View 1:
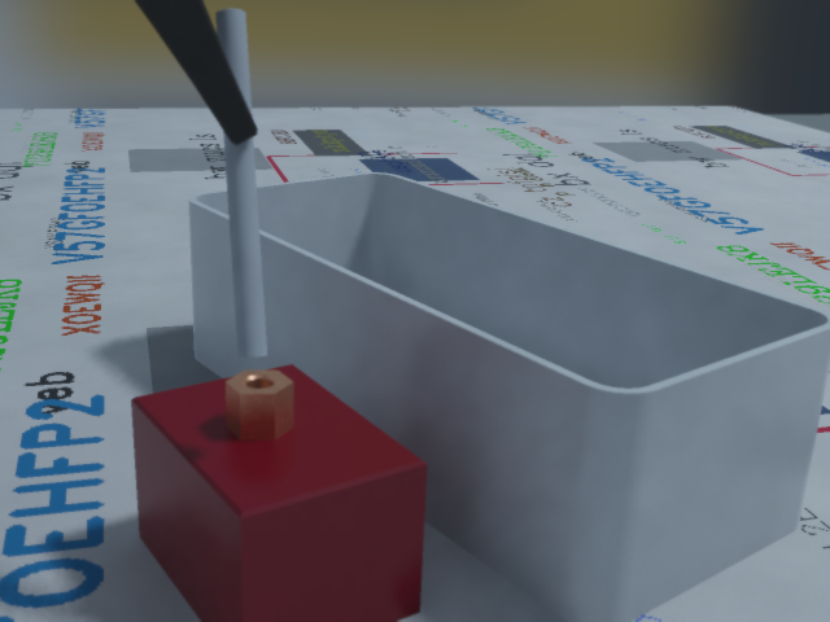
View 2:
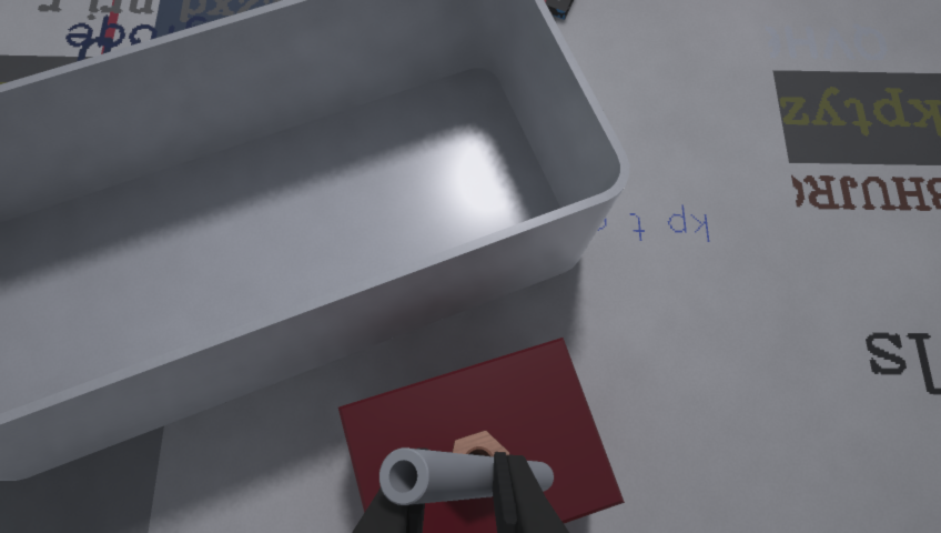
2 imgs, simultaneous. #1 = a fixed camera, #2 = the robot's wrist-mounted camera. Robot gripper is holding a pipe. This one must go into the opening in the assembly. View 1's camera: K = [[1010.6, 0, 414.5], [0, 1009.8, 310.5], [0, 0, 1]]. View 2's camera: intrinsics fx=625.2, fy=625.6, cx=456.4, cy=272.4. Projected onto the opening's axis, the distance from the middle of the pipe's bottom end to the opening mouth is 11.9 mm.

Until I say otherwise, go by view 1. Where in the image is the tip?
(252, 356)
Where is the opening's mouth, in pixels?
(259, 381)
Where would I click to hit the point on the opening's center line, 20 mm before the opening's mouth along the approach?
(258, 301)
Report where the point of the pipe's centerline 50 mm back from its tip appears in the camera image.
(237, 127)
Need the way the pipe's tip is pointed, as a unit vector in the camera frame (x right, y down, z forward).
[0.06, 1.00, 0.00]
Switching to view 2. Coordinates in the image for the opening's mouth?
(479, 462)
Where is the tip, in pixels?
(539, 476)
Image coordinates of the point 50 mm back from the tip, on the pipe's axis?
(469, 476)
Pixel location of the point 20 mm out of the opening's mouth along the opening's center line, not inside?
(484, 460)
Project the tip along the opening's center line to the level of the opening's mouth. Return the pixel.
(532, 476)
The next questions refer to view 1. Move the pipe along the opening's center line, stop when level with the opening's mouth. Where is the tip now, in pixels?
(253, 406)
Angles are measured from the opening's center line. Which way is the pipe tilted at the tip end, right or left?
Right
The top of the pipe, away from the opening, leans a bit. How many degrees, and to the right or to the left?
3° to the left
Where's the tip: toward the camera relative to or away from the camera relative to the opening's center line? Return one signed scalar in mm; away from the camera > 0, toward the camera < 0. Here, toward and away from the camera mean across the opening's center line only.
-13.2
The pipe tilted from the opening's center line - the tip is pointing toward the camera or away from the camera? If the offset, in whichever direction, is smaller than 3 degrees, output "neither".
toward
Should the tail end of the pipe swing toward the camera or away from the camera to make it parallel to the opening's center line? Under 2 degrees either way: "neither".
toward
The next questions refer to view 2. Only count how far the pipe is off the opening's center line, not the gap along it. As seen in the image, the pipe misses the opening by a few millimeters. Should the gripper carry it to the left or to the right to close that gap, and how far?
To the left, 12.9 mm
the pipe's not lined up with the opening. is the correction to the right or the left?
to the left
